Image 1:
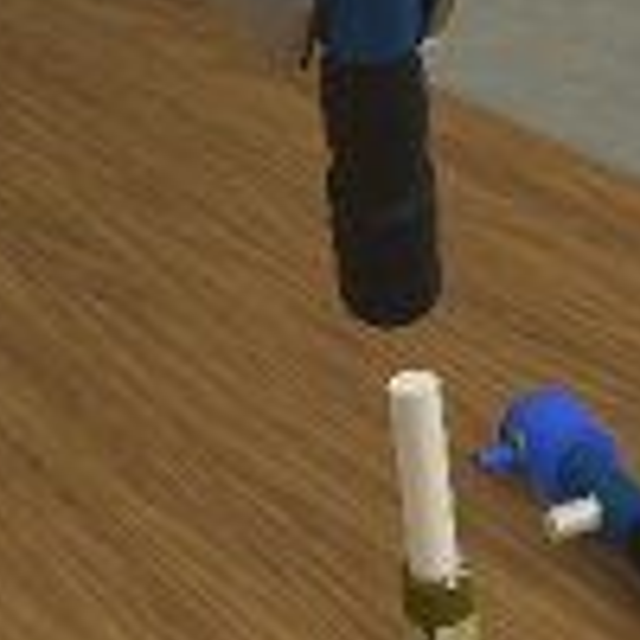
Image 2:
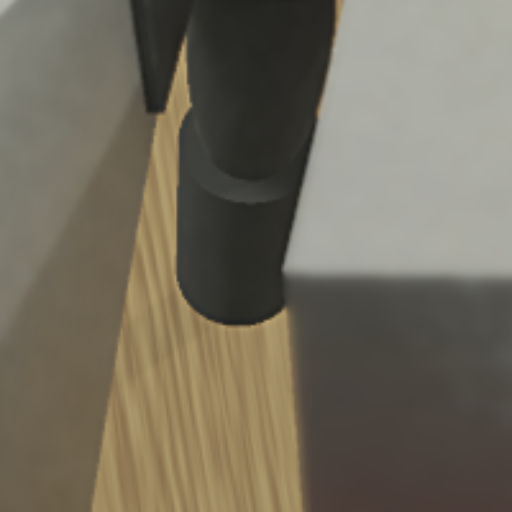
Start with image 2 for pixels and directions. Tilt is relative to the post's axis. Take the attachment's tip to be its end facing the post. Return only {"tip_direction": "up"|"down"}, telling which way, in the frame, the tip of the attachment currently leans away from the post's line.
{"tip_direction": "down"}
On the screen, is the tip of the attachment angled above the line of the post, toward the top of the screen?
No
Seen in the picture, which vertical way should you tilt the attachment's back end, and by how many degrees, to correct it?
Down, 30°
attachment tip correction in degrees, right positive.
8
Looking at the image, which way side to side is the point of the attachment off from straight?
Left
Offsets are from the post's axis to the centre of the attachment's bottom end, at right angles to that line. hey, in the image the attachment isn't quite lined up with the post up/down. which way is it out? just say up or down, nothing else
down
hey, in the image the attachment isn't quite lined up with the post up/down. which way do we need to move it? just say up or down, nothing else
up
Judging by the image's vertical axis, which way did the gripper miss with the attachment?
Down
